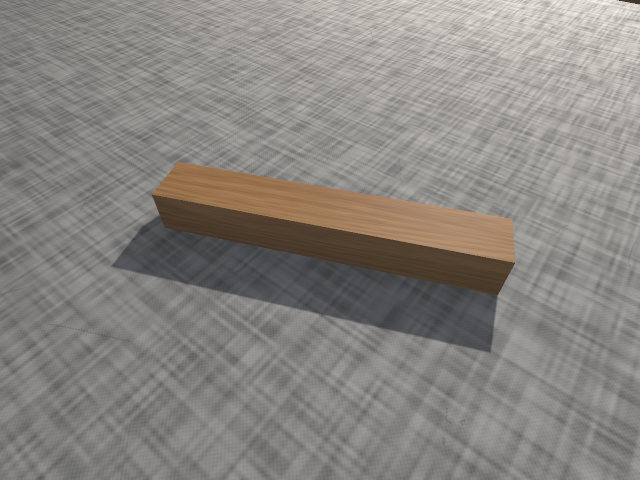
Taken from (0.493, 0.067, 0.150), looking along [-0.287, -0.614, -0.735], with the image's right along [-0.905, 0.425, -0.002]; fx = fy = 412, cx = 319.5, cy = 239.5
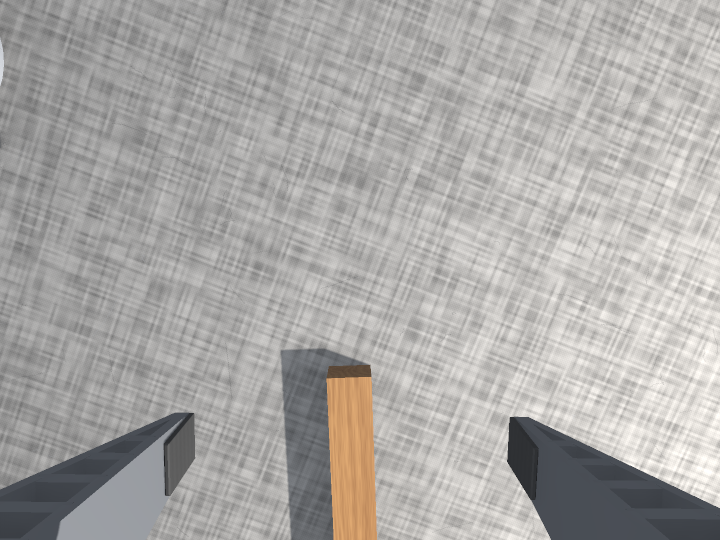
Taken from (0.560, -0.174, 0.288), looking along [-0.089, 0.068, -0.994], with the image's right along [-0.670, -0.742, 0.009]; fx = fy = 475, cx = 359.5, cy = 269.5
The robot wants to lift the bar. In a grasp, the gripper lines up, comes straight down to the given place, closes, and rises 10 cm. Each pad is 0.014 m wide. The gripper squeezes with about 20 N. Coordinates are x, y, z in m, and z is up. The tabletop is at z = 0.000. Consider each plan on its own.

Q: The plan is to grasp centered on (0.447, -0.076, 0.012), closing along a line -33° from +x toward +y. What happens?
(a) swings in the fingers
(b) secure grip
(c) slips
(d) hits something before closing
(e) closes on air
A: d

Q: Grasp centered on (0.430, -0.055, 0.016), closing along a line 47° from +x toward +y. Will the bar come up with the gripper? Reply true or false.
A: true

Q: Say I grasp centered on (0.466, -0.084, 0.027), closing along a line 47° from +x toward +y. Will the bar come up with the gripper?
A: No.

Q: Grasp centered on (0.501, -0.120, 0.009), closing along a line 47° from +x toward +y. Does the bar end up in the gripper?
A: No.

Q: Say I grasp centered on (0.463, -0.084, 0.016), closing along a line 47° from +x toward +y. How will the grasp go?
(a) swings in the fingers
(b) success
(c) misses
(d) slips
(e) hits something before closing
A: b

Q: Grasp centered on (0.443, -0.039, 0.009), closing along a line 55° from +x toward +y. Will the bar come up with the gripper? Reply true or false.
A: true

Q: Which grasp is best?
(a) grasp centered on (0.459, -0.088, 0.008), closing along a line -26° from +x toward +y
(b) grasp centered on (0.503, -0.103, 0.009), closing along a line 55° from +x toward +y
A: (b)

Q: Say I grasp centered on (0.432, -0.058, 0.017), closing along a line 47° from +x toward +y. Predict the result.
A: It's held firmly, and lifts cleanly.

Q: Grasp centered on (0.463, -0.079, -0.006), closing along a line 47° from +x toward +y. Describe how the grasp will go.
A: A finger hits the table on the way in.

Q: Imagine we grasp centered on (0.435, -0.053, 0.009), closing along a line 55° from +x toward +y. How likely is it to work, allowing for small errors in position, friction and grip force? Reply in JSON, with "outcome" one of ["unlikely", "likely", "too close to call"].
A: {"outcome": "likely"}
